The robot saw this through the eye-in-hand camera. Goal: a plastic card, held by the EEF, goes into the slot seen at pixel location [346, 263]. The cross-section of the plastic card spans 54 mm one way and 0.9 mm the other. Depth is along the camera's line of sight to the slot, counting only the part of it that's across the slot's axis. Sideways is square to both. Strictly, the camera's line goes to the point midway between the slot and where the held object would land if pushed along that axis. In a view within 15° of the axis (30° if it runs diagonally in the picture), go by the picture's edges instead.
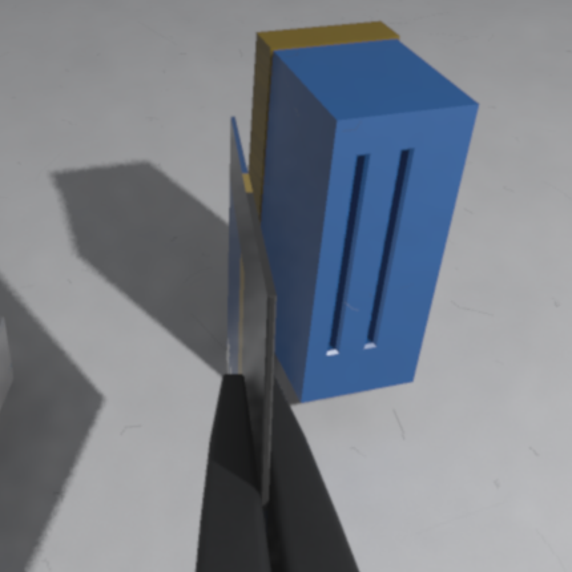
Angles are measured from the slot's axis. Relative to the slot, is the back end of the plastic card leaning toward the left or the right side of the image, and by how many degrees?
Toward the left side, 6 degrees
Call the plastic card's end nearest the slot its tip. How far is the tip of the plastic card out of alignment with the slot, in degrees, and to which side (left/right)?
6 degrees, right
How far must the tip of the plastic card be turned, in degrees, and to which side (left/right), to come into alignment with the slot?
6 degrees, left
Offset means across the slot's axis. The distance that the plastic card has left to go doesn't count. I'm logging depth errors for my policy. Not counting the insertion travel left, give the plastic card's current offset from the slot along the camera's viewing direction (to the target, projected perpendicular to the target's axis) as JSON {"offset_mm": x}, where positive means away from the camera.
{"offset_mm": -28.4}
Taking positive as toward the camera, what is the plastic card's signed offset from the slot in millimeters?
+28.4 mm
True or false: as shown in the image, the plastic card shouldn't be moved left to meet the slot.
True
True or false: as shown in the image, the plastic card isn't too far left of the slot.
False
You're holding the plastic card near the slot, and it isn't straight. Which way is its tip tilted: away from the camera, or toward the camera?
away
